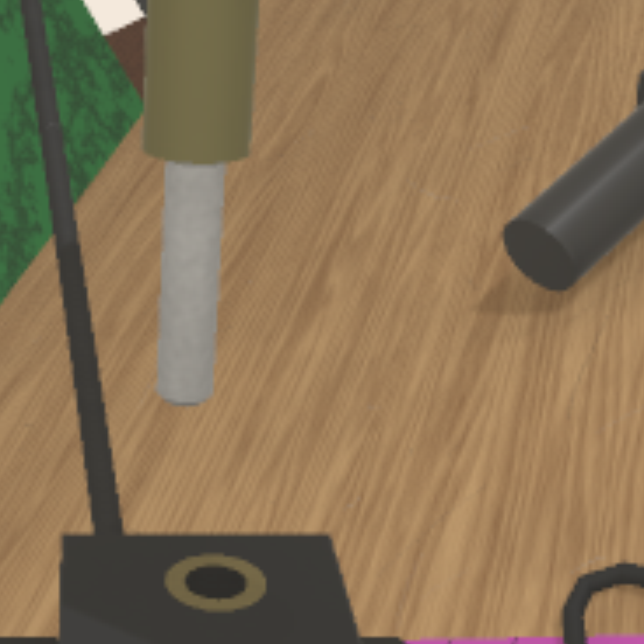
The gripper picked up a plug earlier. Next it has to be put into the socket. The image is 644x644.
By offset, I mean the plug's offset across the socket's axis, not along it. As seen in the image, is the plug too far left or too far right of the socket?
Too far left

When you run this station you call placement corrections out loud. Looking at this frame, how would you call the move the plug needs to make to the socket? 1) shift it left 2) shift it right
2

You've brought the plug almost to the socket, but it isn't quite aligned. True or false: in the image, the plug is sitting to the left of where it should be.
True

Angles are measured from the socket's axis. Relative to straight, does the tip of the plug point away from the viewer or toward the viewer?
toward

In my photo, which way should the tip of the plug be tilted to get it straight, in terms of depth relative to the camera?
Away from the camera

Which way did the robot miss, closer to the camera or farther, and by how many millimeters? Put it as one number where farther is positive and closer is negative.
+8.8 mm

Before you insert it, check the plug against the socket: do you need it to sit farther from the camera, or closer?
Closer
